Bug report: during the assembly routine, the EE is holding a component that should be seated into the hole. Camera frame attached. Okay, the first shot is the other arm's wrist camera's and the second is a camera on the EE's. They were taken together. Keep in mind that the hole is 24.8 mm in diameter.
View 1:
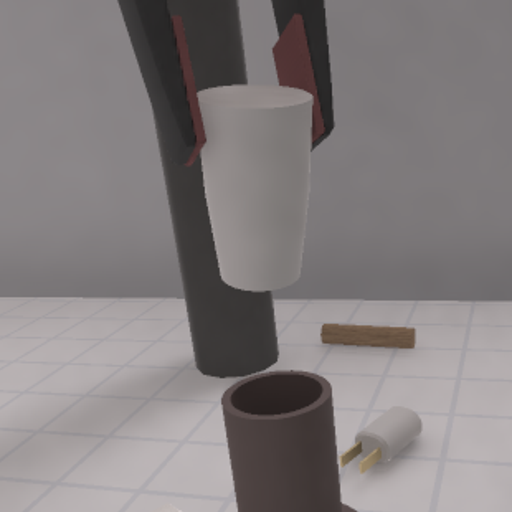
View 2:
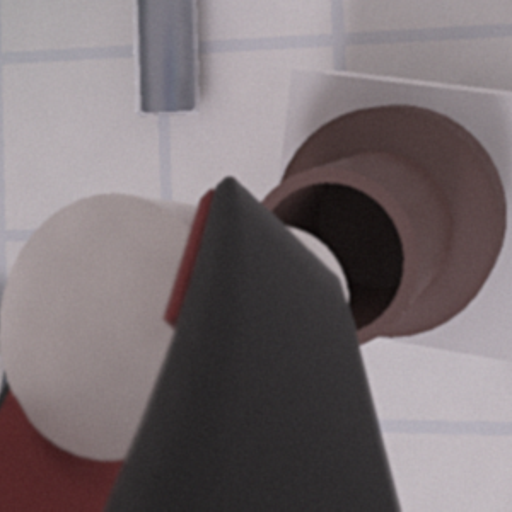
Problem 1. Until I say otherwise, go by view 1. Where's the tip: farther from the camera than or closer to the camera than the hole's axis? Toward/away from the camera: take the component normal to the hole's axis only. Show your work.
View 1: tip at (260,273), hole at (276,393)
View 2: tip at (279,302), hole at (329,258)
Let g be the gap along the axis, d the offset away from view 1's camera, and s the offset to the right in view 1
s ≈ -0.4 mm
In view 1 it looks 30.3 mm out along the axis: 0.9 g + 0.43 d = 30.3
In view 2 it looks 1.1 mm across the axis (down is positive): 0.99 d - 0.16 s = 1.1
Solving: g = 33.2 mm, d = 1.0 mm
Final answer: farther
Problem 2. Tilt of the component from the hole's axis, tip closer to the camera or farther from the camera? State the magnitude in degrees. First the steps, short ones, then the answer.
If it were straight, the component would be seen about 75° from end-on
It's seen about 65° from end-on
Its back end leans 75 - 65 = 10° closer to the camera, so its tip points farther from the camera
Final answer: farther, 10 deg
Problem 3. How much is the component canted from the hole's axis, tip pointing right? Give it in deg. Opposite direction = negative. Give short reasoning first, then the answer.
Tip at (260,273)
30 mm back along its center line: (256,154)
If it were straight, that would be at (246,150)
The difference has a component of 9.4 px right
At about 4.33 px/mm, that's 9.4 / 4.33 = 2.2 mm
Its back end leans asin(2.2 / 30) = 4° that way, so its tip points left
Final answer: -4
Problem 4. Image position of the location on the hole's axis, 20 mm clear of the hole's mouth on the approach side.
(268,323)
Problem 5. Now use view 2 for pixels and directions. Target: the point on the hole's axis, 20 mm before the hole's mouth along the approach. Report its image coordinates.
(298,279)
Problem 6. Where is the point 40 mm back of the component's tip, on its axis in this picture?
(122,321)
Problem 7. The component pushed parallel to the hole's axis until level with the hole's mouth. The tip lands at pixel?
(334,263)
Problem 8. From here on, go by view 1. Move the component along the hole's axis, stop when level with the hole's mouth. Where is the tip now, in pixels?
(275,391)
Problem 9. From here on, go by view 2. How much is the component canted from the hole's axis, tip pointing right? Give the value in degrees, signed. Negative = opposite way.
8
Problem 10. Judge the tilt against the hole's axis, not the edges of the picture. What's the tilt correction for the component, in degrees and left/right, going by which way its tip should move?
8° left
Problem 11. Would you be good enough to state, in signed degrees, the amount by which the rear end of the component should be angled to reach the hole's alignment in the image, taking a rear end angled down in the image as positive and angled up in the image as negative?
+8°
